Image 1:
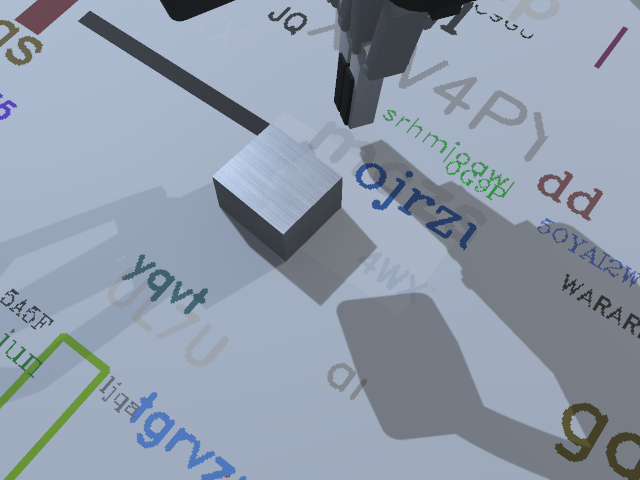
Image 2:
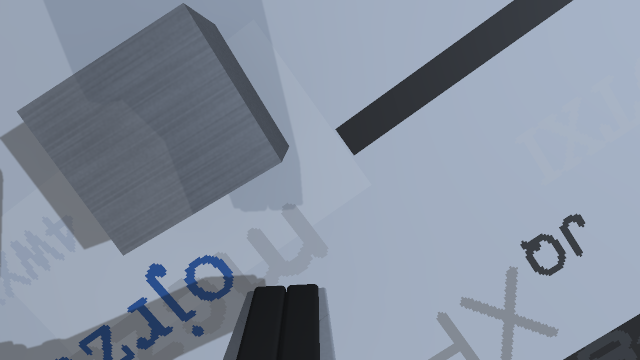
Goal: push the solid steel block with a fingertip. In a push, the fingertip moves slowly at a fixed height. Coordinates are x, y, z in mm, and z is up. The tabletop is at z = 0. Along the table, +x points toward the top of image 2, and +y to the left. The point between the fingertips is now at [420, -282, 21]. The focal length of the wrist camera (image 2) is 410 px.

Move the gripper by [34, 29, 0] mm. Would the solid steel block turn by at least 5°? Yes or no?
Yes
